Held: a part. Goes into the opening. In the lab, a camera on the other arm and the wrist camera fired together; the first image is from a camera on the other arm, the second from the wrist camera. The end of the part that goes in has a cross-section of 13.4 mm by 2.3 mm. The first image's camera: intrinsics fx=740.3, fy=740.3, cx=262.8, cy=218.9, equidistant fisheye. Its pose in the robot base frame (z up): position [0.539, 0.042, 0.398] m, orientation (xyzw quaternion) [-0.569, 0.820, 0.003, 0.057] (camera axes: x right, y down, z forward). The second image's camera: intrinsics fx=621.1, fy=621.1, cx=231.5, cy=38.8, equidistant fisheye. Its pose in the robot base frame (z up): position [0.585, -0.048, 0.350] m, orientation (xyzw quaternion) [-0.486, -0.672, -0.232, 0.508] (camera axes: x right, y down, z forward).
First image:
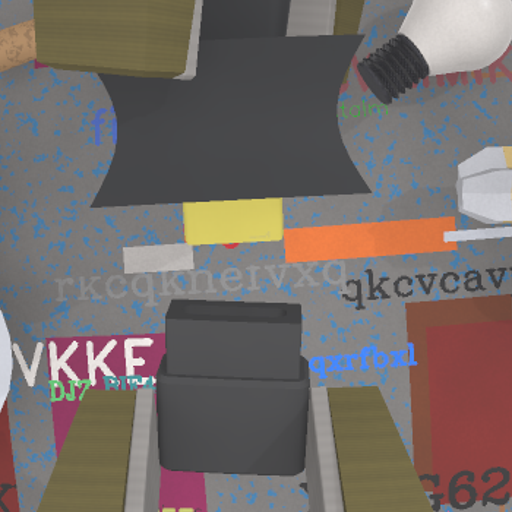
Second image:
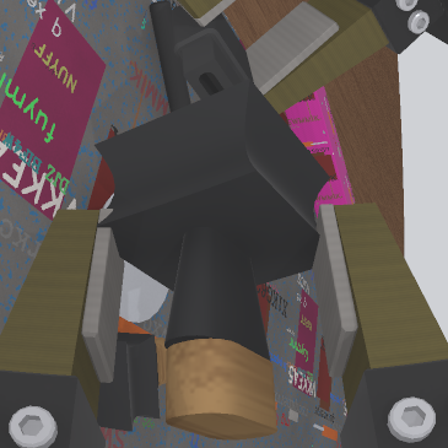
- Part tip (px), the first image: (234, 241)
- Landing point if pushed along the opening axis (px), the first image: (233, 304)
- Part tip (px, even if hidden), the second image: (215, 133)
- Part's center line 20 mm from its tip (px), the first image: (226, 93)
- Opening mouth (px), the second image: (220, 97)

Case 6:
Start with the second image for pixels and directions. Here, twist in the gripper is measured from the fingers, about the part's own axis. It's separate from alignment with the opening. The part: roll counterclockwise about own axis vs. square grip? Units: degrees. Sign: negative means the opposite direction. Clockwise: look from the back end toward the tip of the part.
31
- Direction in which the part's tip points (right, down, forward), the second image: [-0.03, -0.66, 0.75]
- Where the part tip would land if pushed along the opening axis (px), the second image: (211, 103)

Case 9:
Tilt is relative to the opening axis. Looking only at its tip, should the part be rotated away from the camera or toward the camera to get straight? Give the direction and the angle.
Away from the camera, 7°

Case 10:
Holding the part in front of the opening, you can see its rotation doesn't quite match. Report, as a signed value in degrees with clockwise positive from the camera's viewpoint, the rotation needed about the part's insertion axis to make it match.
+3 degrees

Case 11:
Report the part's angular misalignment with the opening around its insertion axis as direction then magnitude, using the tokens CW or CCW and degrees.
CCW 3
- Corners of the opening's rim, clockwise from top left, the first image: (184, 304), (286, 308), (286, 317), (181, 313)
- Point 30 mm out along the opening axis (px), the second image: (239, 209)
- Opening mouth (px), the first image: (234, 311)

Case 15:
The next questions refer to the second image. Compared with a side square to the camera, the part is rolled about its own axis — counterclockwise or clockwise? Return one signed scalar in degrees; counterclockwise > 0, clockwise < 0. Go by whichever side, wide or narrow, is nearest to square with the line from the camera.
31

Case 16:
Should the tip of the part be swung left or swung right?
It should be swung left.

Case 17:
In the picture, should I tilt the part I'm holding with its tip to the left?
Yes
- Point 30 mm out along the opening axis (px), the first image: (238, 90)

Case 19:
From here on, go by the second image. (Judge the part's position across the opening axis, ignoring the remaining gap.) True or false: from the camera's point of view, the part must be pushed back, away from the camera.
False
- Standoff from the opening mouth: 0.0093 m
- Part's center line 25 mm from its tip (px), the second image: (218, 246)
